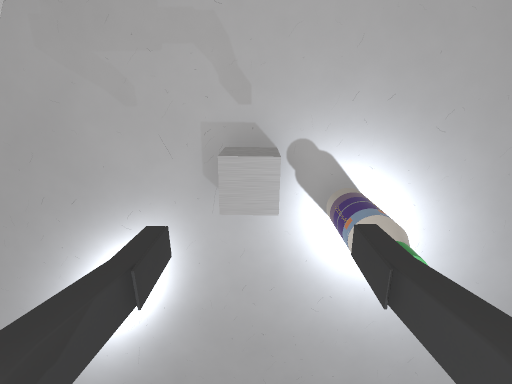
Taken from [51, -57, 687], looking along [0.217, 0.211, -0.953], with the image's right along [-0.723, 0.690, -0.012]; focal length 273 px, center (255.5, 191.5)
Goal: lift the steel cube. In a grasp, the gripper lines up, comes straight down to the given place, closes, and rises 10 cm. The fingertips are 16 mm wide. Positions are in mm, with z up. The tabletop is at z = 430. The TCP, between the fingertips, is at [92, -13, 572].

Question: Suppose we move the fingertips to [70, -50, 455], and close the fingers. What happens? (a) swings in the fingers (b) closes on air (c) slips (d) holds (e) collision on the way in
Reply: b

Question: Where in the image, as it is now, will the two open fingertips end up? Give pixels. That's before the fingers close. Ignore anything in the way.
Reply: [197, 129] and [299, 128]

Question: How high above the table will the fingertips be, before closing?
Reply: 25 mm
